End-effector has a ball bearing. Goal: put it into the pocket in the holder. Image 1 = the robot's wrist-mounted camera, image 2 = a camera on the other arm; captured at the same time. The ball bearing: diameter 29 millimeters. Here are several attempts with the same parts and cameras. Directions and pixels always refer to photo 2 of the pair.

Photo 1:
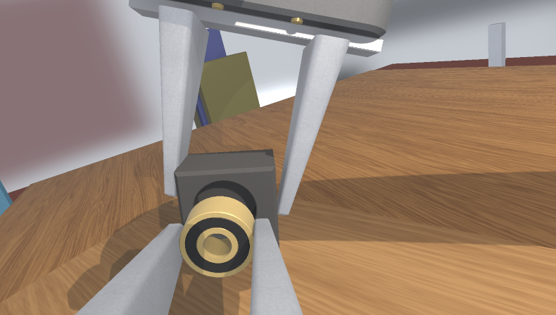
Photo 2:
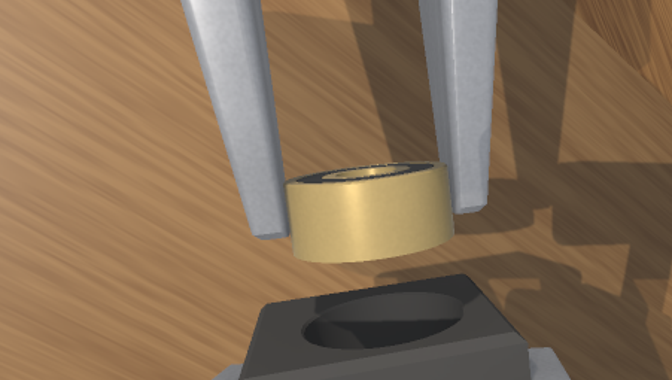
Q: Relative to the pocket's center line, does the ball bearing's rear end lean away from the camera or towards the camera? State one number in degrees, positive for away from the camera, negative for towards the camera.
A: 0
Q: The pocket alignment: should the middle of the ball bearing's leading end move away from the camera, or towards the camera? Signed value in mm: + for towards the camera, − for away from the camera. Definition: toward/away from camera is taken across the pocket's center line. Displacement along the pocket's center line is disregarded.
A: 0

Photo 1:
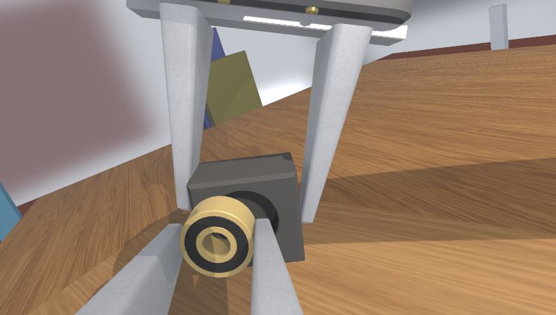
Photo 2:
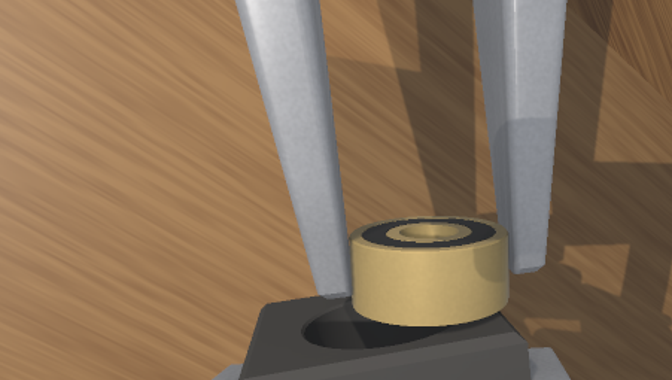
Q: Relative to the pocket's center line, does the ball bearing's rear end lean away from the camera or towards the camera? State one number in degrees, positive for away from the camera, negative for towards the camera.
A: -2
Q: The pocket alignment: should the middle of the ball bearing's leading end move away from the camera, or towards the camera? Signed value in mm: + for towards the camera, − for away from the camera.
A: 0

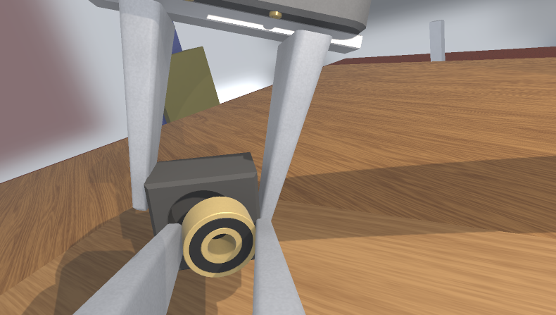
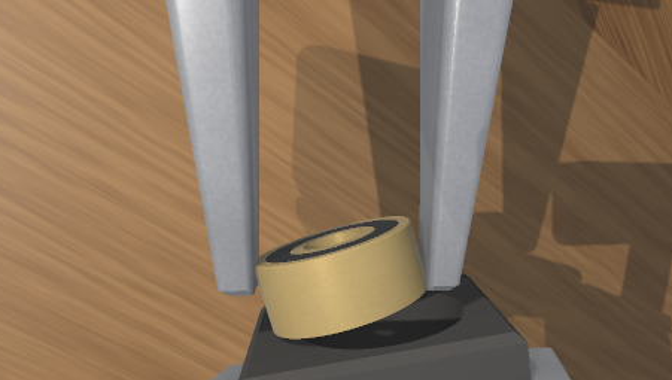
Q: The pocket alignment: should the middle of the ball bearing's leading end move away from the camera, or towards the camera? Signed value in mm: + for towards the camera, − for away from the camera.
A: +1

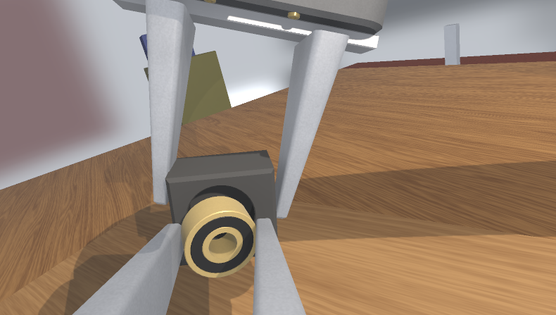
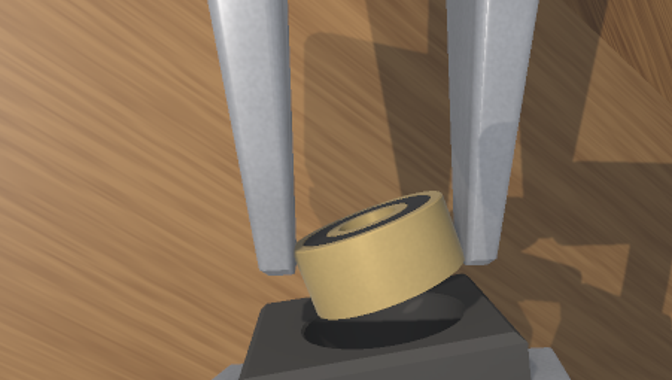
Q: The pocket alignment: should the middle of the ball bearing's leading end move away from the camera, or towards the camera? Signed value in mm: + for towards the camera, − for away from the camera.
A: +1

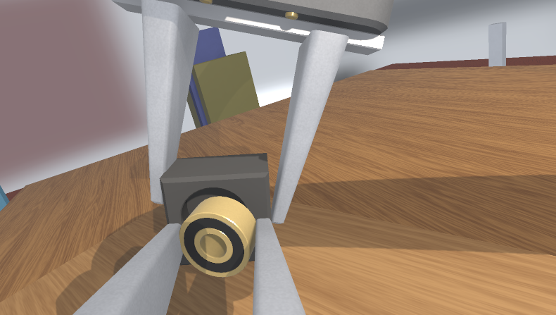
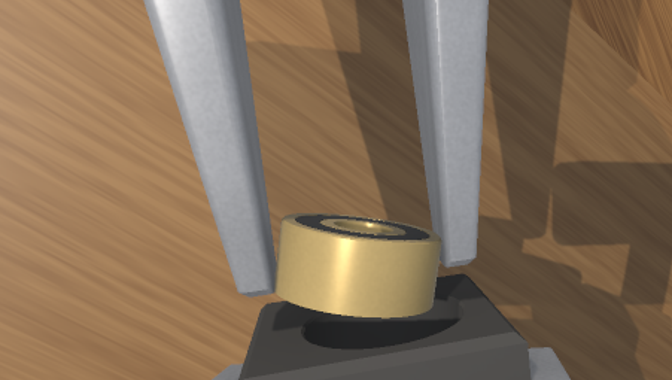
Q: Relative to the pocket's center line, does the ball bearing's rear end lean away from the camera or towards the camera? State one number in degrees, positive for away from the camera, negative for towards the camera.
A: +2
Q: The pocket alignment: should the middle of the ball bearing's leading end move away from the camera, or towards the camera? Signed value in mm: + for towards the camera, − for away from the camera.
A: +1

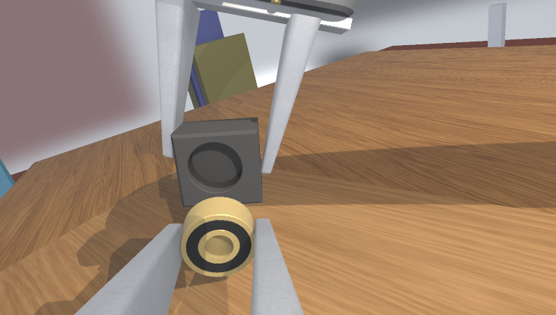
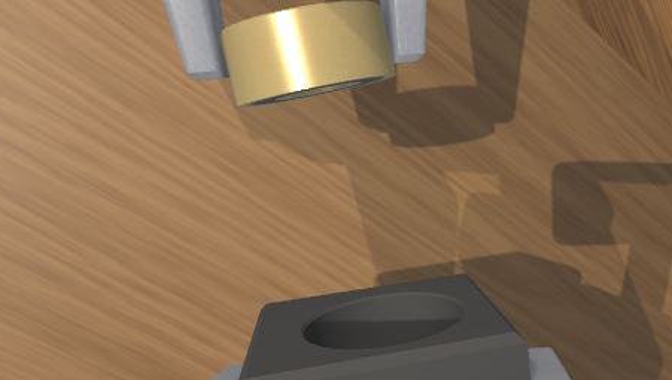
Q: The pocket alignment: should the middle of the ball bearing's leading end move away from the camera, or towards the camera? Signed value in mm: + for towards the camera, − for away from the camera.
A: +8
